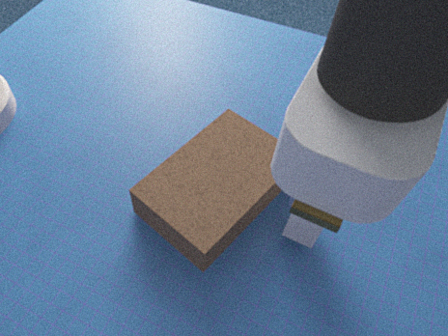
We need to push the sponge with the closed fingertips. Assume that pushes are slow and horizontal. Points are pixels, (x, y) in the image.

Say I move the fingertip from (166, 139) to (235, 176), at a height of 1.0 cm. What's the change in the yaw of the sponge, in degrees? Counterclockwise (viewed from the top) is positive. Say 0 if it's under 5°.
-21
